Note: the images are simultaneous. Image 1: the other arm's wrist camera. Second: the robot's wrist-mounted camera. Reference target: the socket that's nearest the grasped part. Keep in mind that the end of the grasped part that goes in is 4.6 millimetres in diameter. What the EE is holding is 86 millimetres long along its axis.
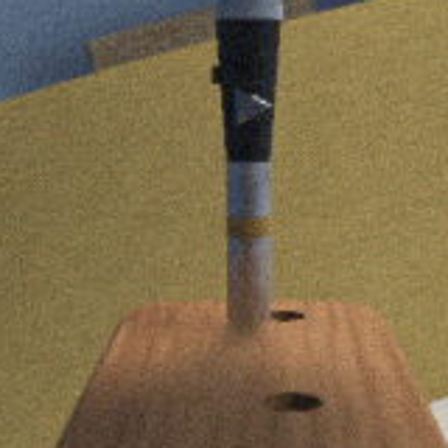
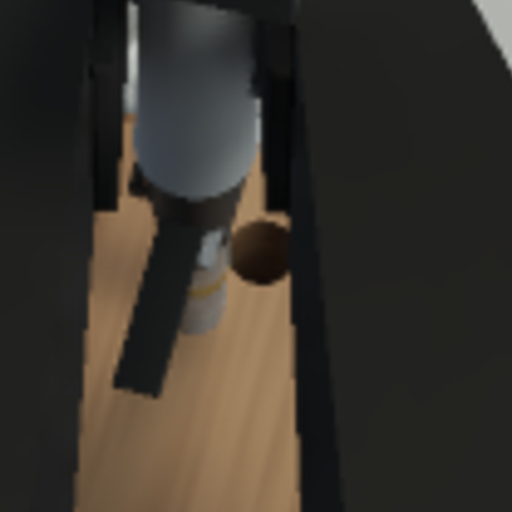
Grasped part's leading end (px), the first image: (248, 318)
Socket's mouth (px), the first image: (282, 315)
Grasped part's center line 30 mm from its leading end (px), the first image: (248, 28)
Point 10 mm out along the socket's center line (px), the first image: (282, 226)
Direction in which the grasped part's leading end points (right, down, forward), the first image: [0.00, 0.97, 0.26]
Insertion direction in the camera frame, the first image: [0.00, 0.97, 0.26]
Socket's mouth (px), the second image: (262, 252)
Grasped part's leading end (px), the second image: (192, 305)
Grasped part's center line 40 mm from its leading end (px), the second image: (196, 72)
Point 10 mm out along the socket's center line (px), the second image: (267, 204)
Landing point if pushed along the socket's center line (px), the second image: (192, 310)
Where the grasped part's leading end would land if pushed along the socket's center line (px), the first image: (248, 328)
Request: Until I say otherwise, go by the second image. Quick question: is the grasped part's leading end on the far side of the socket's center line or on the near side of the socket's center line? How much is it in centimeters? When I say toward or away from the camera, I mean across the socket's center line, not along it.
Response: Near side, 0.48 cm
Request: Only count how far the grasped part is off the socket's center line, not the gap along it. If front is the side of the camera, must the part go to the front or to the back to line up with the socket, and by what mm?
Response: To the back, 4.8 mm.
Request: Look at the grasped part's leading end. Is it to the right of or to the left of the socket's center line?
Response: Left
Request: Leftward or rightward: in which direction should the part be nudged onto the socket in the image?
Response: Rightward
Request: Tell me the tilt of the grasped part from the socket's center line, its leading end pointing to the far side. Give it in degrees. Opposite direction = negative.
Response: 0.0
